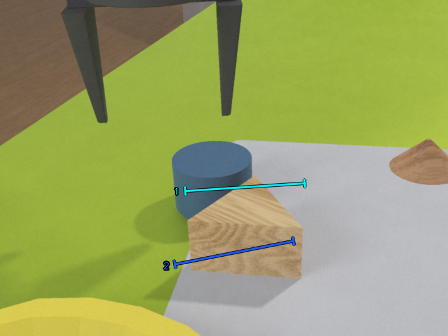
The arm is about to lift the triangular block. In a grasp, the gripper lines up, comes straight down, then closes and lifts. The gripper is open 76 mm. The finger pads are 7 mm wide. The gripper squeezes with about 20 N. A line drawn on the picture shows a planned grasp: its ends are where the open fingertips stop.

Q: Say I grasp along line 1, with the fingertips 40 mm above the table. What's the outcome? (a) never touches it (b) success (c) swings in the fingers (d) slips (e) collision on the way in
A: a
